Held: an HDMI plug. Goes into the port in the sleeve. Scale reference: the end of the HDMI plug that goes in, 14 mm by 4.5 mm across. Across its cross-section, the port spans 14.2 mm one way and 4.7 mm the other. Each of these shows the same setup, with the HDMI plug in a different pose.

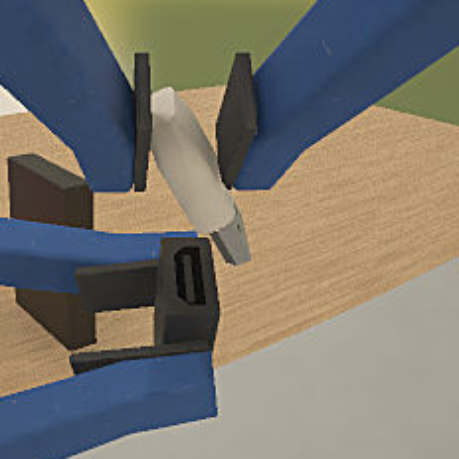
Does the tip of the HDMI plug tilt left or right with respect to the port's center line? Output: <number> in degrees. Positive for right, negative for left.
32
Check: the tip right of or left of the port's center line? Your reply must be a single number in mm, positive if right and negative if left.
7.1
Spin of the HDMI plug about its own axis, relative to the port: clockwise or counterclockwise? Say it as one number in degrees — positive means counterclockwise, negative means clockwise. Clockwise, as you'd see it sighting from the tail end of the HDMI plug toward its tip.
1

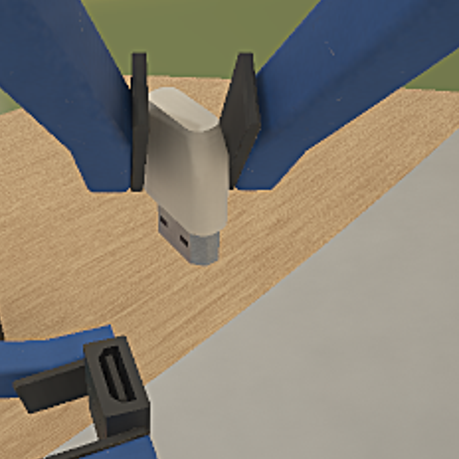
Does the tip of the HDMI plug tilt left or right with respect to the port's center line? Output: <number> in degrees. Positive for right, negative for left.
3
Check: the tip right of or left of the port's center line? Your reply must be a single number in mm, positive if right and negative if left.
12.7
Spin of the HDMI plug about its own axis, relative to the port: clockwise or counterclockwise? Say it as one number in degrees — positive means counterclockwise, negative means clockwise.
16

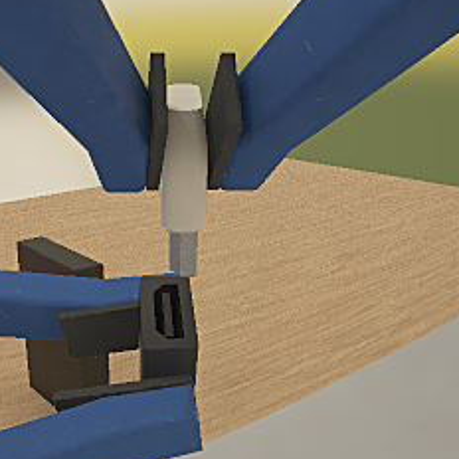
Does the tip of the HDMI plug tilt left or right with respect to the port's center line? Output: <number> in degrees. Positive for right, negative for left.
1
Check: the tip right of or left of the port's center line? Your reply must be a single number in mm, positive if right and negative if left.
2.1
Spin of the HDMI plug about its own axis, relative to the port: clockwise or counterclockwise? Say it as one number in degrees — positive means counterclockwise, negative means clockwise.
-4

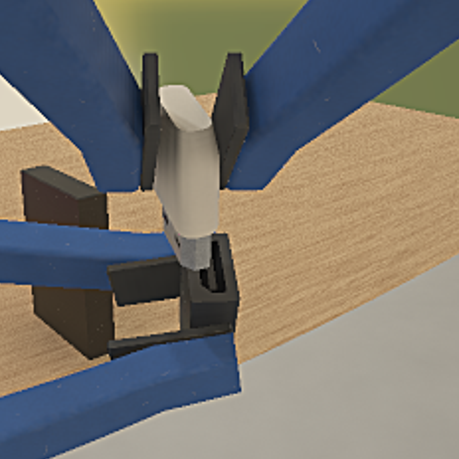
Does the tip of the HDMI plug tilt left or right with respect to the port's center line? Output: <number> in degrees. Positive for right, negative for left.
3
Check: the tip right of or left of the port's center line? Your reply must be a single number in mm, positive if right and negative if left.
-5.3
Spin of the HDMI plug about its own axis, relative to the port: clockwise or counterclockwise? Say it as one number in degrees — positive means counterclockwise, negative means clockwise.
15

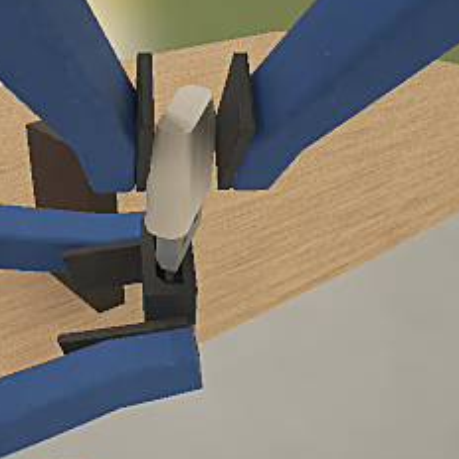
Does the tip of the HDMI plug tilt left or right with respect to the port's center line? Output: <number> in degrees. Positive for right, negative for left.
-2
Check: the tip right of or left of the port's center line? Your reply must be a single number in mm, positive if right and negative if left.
1.6
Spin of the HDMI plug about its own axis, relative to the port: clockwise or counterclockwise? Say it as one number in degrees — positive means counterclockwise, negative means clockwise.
-23
